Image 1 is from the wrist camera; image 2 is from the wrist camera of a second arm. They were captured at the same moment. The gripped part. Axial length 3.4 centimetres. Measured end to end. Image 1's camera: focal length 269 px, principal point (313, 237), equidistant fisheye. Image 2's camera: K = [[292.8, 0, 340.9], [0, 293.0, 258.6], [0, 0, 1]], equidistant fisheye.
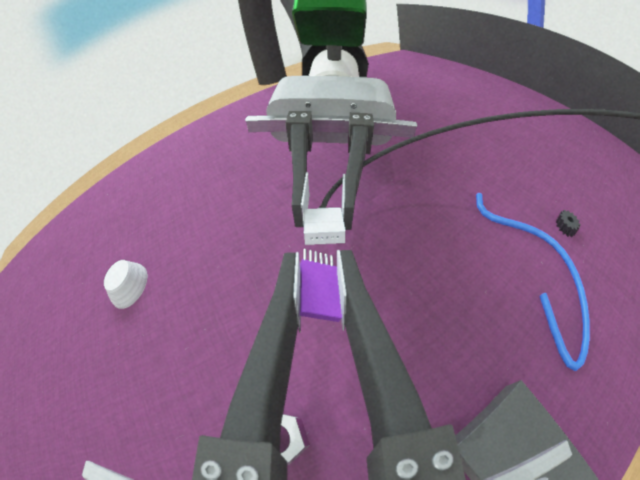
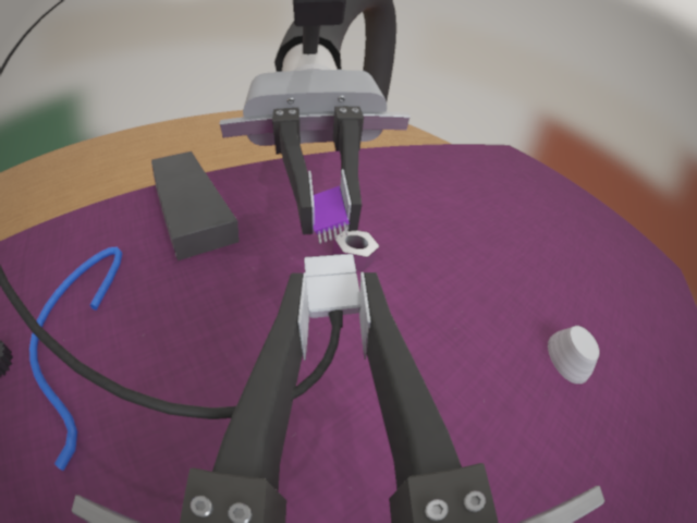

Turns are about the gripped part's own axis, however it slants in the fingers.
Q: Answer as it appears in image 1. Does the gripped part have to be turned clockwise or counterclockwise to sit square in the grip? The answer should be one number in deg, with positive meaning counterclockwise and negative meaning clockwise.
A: +22
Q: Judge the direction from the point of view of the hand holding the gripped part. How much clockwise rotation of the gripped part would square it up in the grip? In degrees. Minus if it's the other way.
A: -22
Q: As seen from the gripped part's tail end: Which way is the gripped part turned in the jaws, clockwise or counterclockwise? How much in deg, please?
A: 22° clockwise
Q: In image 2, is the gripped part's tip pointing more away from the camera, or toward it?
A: Toward
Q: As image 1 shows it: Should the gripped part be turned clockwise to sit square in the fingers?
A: No
